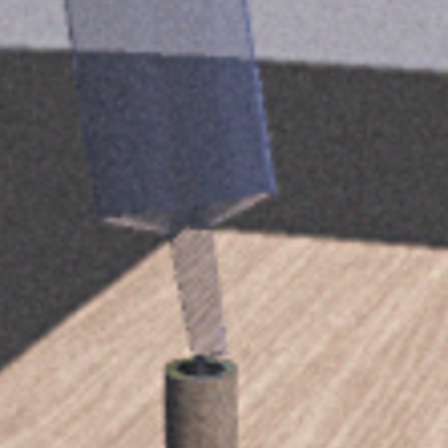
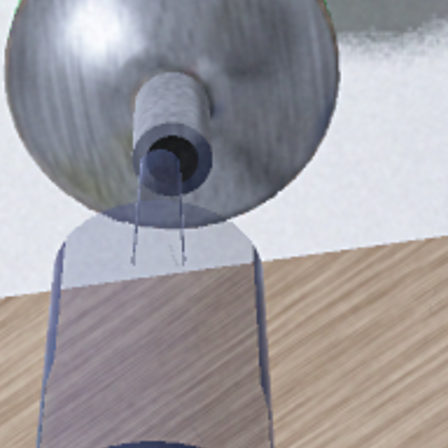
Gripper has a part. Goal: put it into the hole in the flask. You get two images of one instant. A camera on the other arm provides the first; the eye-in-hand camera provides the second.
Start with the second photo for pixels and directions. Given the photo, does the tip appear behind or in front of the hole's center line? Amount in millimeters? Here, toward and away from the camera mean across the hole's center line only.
0.0 mm

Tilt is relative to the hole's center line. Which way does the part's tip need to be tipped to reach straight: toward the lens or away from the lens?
Away from the lens, by 16°.

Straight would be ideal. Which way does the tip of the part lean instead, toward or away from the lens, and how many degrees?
Toward the lens, 16°

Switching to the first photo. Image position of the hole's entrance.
(200, 368)

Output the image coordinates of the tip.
(210, 355)

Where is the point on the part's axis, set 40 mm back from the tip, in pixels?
(160, 35)

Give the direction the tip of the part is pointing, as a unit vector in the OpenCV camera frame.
[0.14, 0.97, 0.19]

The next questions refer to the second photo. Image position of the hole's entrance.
(172, 159)

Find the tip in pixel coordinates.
(160, 164)

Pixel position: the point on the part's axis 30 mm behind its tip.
(156, 359)

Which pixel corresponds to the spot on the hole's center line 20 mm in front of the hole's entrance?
(172, 237)

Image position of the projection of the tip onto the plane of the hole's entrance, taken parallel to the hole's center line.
(160, 160)

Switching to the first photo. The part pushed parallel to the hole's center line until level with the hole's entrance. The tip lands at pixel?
(210, 365)
